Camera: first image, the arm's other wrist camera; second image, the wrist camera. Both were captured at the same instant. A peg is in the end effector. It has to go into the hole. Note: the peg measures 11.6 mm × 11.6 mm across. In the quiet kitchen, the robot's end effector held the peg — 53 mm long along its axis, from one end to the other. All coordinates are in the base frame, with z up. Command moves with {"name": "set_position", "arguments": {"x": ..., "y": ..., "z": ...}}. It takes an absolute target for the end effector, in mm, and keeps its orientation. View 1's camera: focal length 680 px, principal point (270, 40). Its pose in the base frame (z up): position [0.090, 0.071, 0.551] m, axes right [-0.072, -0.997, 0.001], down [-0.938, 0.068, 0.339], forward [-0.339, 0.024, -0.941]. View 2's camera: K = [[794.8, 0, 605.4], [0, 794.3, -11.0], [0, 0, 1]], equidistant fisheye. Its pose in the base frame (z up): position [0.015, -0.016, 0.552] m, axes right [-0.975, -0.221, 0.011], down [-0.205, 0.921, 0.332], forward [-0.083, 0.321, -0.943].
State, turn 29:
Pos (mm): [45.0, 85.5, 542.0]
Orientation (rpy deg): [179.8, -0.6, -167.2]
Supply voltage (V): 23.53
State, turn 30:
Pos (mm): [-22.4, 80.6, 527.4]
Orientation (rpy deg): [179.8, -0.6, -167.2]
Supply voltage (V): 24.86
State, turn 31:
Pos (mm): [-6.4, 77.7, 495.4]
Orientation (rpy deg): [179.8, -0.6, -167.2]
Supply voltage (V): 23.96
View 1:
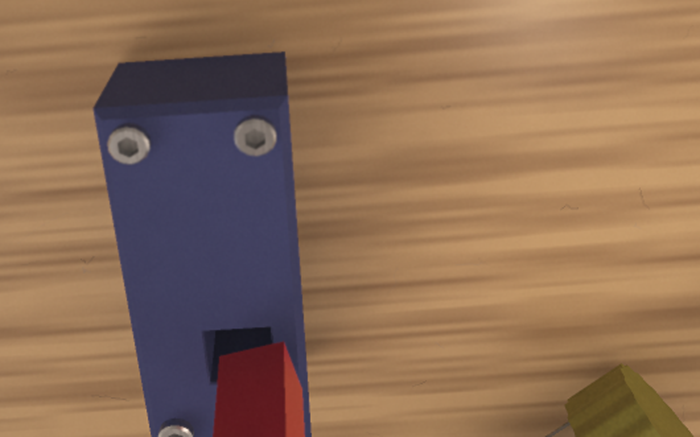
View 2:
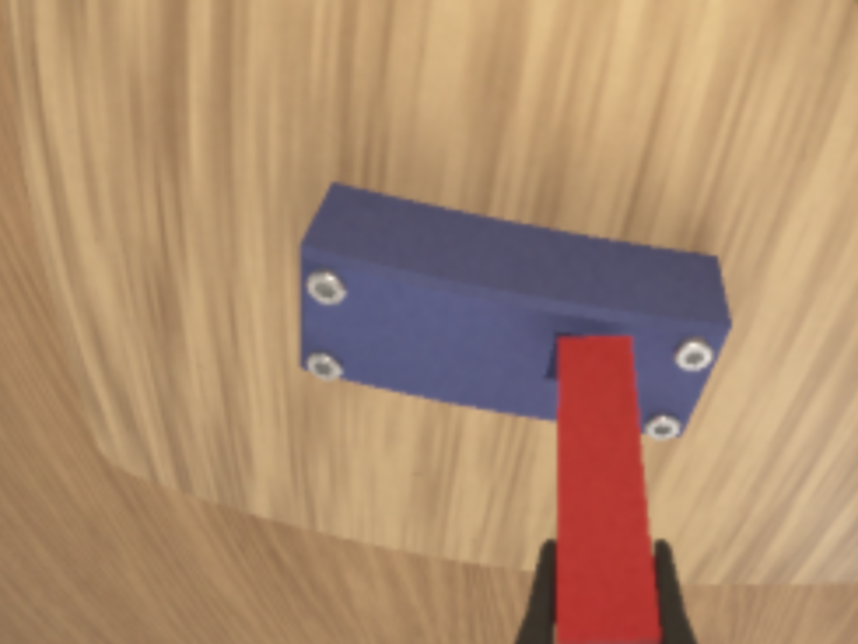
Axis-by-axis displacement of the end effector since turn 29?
[-51.4, -7.8, -46.6]

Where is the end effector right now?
[-6.4, 77.7, 495.4]
